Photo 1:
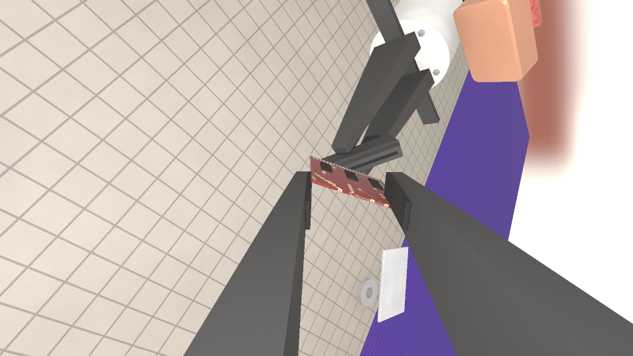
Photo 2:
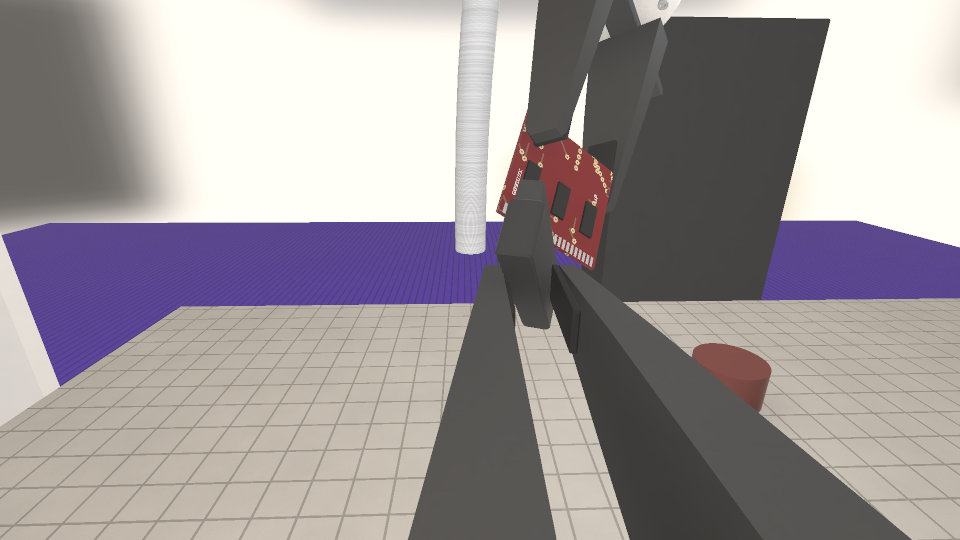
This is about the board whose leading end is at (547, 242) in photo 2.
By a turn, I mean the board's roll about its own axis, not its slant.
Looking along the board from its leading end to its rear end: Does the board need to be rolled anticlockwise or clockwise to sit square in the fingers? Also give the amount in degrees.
Clockwise, 19°
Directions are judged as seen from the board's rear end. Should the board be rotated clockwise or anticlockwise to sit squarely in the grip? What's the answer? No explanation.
Anticlockwise
